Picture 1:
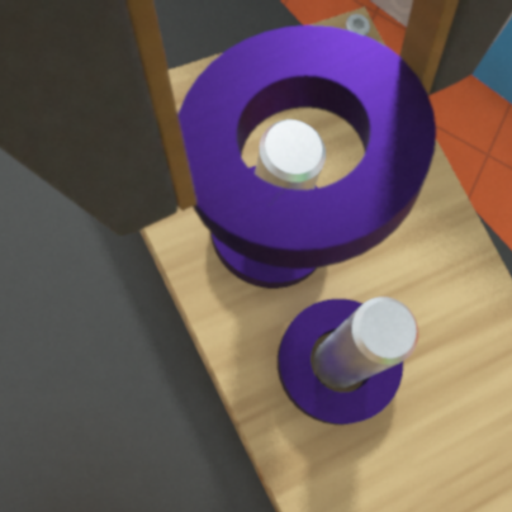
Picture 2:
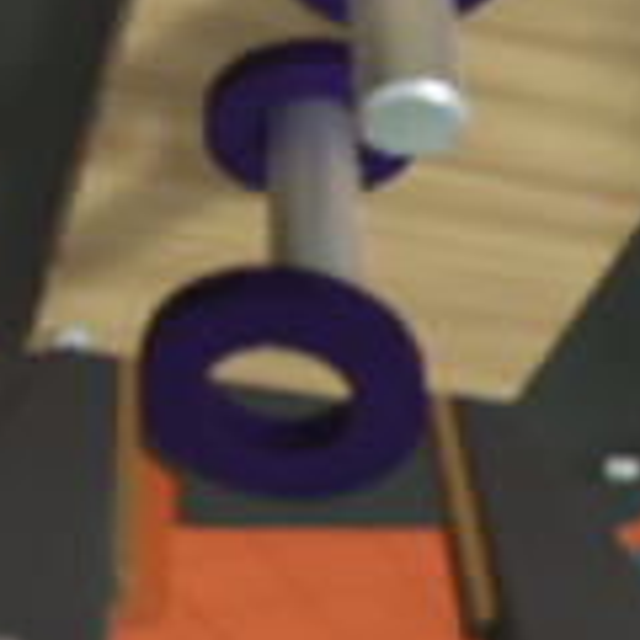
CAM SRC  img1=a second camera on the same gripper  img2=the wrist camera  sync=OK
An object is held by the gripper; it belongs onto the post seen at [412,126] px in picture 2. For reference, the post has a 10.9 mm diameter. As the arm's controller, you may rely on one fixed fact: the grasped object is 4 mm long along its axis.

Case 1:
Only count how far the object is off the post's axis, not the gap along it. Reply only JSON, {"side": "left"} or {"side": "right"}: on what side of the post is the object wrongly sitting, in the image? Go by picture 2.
{"side": "left"}

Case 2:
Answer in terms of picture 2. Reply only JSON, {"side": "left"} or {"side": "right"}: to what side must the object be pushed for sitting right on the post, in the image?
{"side": "right"}

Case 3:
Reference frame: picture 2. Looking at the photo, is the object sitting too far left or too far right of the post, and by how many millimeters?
Too far left, 13.5 mm

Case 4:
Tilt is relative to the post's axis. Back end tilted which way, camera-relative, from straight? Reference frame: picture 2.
Toward the camera.

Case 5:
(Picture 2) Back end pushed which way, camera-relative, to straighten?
Away from the camera.

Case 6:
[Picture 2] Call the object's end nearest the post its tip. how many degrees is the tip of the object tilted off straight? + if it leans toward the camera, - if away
-11°

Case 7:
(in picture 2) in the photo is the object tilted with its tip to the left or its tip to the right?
right

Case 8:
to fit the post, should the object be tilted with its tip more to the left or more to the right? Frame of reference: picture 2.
left

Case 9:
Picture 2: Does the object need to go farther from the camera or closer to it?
Closer to the camera, by 9.4 mm.

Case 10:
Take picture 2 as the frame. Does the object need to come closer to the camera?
Yes.
